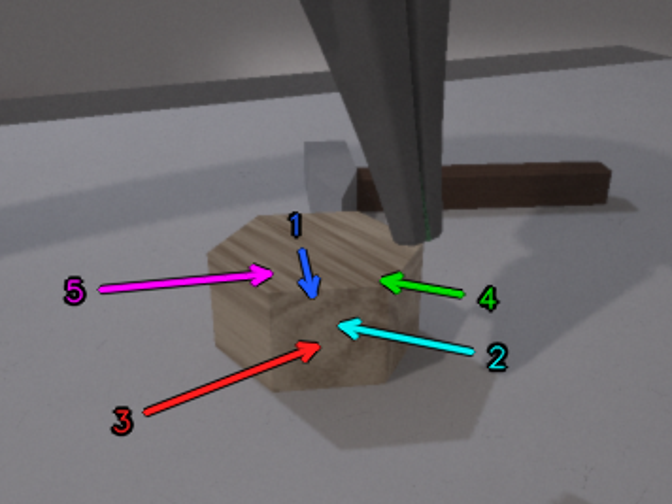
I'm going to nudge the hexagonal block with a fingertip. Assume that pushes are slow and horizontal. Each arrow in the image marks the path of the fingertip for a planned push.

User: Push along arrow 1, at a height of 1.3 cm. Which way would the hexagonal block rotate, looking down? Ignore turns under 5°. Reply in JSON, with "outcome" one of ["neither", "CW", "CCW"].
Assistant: {"outcome": "neither"}
